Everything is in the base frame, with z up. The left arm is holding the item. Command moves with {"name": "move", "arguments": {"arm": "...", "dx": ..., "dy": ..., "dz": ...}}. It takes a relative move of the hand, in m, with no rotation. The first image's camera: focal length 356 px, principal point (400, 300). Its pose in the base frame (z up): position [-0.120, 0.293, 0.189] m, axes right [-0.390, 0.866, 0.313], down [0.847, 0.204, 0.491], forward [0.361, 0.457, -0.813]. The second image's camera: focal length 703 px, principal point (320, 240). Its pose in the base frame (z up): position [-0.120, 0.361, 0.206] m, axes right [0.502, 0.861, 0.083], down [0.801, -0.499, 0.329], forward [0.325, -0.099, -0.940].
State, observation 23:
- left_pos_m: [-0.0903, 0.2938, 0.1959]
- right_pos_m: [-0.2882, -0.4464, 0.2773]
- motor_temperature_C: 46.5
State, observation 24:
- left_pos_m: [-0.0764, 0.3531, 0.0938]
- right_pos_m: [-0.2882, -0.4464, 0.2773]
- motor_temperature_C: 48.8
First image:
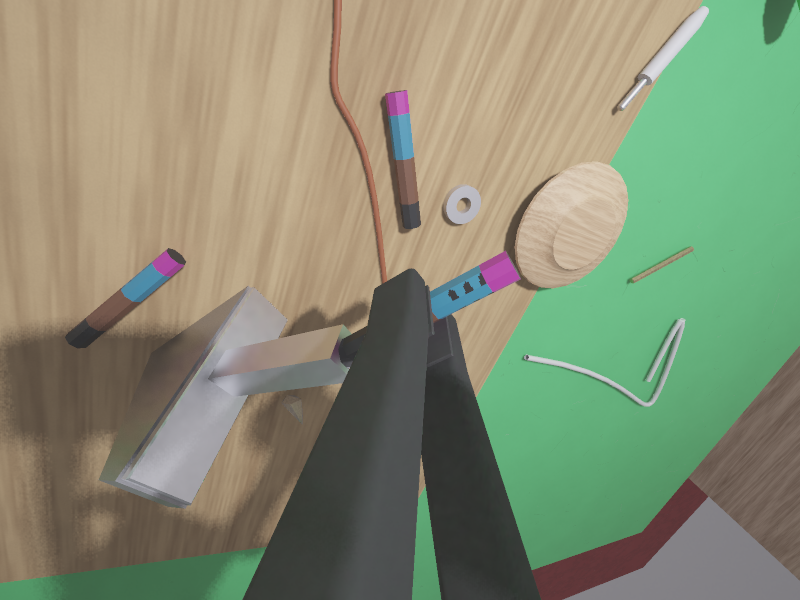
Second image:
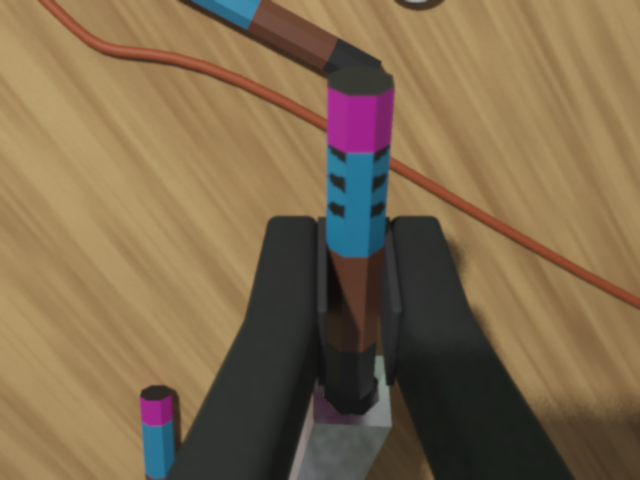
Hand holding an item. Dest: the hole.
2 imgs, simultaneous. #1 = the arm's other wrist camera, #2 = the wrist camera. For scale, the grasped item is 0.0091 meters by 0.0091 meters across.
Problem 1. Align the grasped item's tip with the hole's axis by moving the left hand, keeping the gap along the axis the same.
{"name": "move", "arguments": {"arm": "left", "dx": 0.0007, "dy": 0.0002, "dz": 0.0007}}
